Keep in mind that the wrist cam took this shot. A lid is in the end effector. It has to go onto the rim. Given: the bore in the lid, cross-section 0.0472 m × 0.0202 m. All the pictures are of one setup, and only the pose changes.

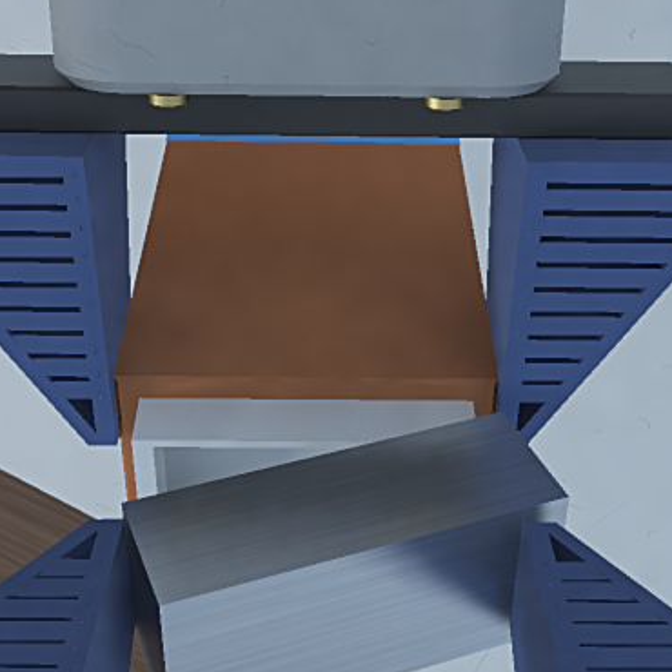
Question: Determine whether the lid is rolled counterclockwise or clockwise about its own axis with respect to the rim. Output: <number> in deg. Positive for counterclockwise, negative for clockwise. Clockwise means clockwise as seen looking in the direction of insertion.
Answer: 0

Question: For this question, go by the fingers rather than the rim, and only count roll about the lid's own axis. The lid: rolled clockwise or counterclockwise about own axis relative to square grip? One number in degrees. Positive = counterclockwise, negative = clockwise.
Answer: 0

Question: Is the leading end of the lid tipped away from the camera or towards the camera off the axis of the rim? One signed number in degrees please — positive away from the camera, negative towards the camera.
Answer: 1

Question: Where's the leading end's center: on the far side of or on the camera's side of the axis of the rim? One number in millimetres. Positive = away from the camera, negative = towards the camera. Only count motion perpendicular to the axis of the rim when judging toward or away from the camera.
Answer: -5.5

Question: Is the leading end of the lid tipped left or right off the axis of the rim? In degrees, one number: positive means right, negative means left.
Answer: -21

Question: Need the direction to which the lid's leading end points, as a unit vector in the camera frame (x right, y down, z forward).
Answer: [-0.36, -0.54, 0.76]

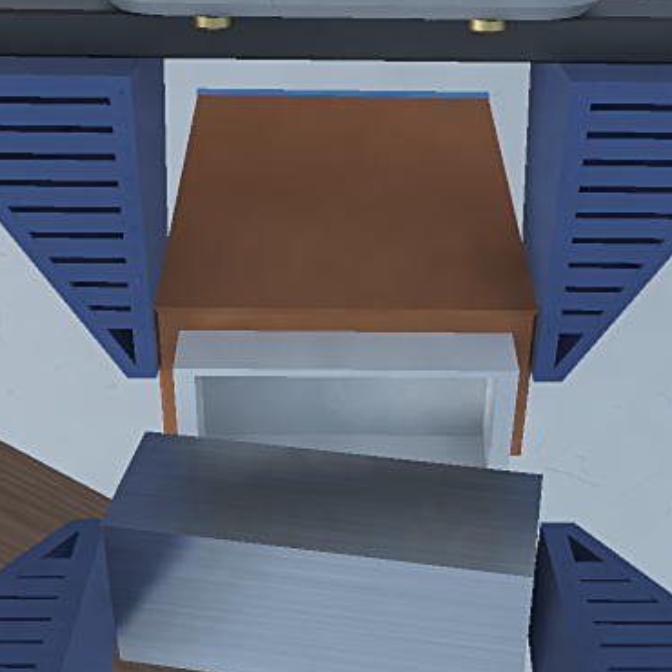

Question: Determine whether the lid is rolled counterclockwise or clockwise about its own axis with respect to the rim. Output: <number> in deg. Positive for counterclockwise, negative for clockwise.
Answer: 2

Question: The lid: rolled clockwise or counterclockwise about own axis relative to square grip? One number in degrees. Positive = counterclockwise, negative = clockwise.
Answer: 2

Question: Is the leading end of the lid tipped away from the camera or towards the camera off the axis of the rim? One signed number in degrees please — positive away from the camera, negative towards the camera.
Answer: 0

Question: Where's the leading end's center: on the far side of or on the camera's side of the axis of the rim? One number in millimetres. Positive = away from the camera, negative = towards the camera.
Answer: 2.3

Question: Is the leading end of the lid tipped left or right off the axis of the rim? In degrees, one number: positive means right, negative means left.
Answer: 11

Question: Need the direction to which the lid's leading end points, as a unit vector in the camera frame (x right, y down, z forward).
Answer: [0.18, -0.56, 0.81]

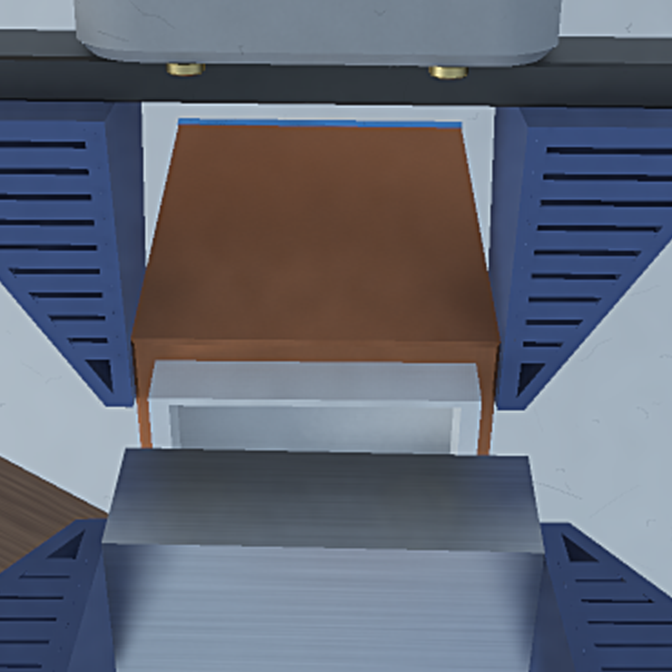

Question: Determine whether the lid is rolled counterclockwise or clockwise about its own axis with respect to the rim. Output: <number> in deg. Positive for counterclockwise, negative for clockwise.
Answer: 0

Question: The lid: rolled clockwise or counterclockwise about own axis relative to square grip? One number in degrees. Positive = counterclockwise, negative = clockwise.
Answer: 0

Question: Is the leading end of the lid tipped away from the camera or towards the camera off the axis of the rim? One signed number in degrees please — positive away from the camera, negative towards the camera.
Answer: 2

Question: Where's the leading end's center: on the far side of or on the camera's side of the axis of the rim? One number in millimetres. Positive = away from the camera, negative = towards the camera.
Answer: -4.8

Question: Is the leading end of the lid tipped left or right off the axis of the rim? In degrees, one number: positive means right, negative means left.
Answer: 1

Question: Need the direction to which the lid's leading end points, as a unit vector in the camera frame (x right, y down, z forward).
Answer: [0.01, -0.55, 0.84]

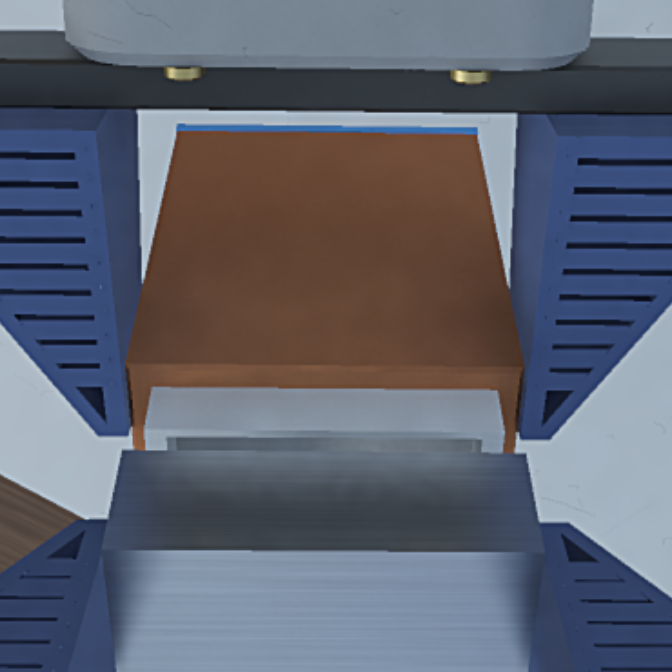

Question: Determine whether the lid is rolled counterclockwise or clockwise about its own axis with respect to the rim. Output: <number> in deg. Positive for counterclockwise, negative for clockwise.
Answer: 0

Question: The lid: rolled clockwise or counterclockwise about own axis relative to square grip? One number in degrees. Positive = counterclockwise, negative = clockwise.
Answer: 0

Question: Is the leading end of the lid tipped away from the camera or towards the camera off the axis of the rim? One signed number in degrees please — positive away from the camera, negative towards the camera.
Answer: 0

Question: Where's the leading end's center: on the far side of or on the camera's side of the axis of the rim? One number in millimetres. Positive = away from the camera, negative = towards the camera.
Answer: 0.0

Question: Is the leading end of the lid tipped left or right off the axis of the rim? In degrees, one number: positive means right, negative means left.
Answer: 0

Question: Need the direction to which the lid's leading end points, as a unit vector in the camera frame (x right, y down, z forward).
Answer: [-0.01, -0.57, 0.82]

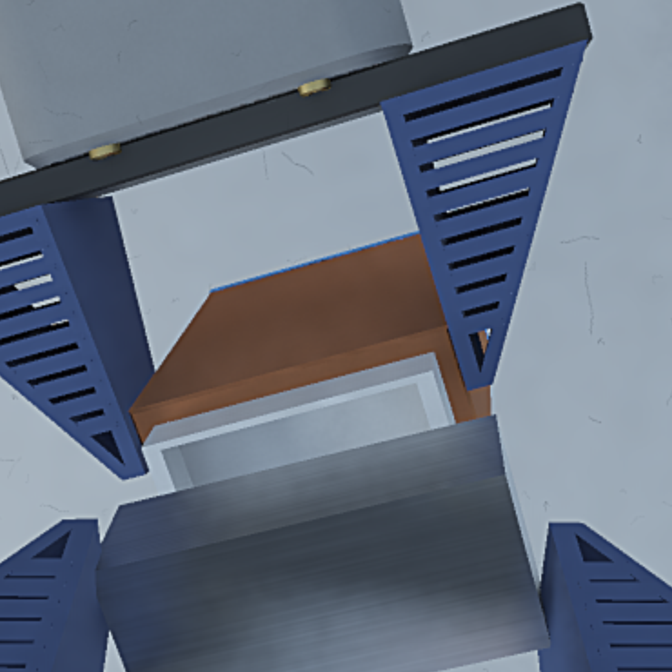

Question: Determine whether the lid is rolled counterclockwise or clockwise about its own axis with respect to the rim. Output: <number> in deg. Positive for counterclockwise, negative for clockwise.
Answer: -2

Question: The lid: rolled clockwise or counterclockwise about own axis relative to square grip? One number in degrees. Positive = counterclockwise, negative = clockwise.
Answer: 17

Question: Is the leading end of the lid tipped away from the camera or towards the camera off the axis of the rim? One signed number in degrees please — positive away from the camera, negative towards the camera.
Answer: -1

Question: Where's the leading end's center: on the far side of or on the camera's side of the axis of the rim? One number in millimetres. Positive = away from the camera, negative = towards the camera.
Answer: -4.4

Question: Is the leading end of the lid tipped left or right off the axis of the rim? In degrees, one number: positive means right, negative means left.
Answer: -3

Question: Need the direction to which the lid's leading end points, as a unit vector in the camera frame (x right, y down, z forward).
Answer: [0.05, -0.33, 0.94]

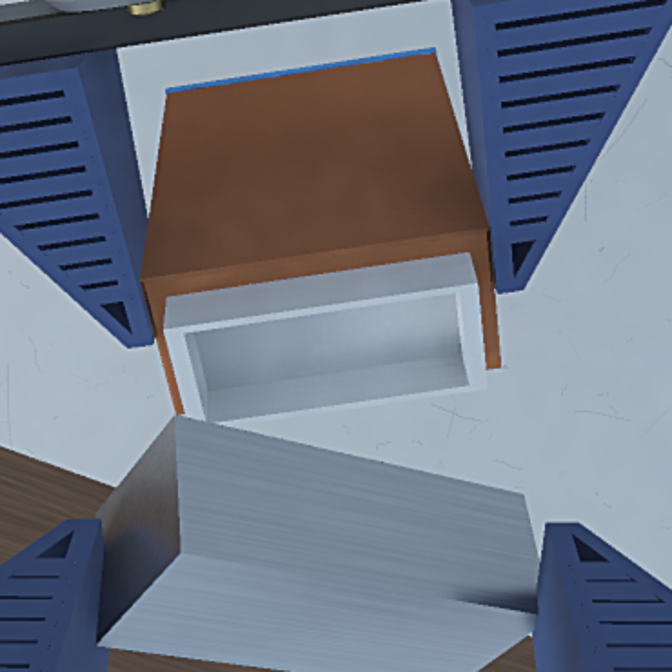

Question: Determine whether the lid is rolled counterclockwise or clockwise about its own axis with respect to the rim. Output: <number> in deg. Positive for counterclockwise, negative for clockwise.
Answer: -37

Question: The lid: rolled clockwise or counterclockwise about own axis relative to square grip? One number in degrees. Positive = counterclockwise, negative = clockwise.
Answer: -30

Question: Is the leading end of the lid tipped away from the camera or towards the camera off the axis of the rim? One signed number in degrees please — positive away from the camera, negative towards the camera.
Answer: -19

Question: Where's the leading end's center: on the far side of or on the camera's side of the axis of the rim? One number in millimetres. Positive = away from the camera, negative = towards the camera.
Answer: -1.8

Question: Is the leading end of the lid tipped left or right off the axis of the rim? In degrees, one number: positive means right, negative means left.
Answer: -3

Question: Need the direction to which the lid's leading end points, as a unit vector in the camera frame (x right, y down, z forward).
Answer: [-0.12, -0.79, 0.61]

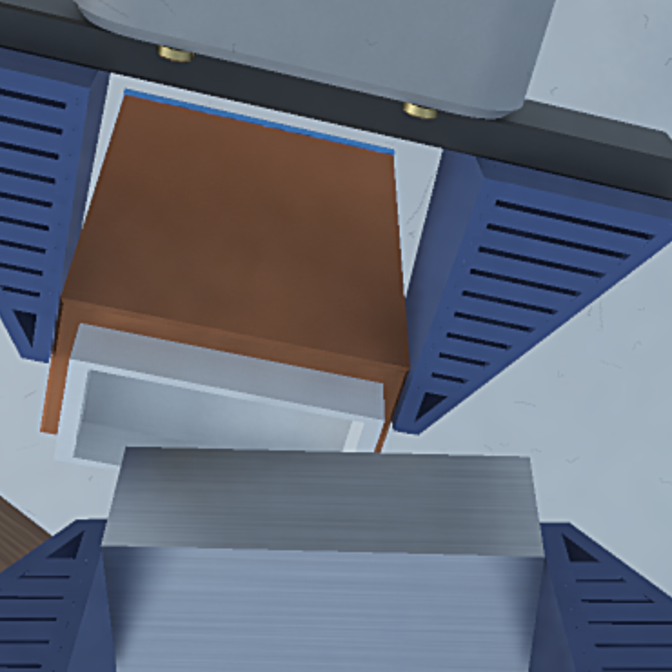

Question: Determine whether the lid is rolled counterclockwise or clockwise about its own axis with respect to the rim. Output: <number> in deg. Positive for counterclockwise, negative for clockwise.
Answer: 13

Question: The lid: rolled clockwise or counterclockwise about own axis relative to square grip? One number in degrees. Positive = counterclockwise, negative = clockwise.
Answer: 0

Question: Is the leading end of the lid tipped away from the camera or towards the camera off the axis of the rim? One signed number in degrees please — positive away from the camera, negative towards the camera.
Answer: 0

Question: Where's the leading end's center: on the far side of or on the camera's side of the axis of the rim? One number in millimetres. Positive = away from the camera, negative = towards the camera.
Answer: -9.6

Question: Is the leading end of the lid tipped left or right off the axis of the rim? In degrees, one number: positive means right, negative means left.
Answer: 2

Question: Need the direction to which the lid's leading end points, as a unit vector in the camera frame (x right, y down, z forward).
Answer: [0.02, -0.57, 0.82]

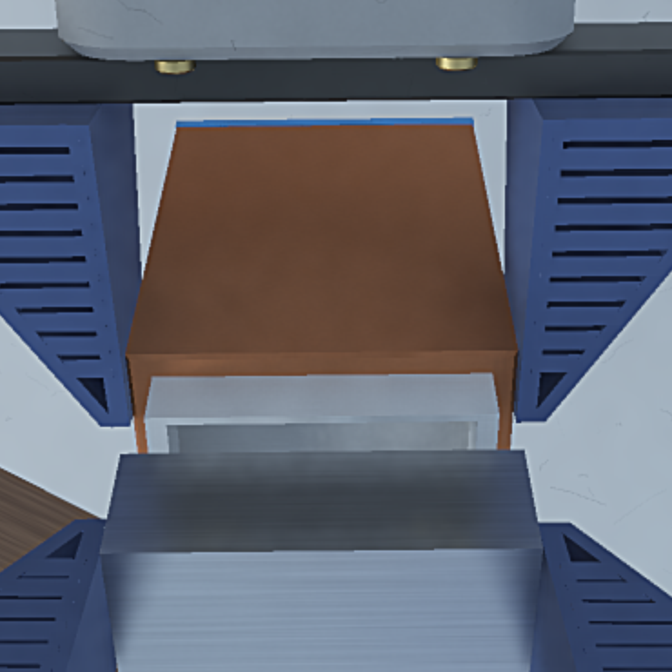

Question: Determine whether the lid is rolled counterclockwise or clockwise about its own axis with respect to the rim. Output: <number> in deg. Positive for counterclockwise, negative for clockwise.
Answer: 0

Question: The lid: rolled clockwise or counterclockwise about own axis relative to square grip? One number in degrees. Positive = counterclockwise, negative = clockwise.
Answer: 1

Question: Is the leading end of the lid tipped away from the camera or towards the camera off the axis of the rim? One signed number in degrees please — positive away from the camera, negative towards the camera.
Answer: 0

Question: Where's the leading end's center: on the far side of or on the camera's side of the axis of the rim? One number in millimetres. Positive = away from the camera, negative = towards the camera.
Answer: -0.1

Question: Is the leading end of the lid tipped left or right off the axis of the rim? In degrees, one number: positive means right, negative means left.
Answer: 0

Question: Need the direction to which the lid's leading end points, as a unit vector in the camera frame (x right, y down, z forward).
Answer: [-0.01, -0.57, 0.82]
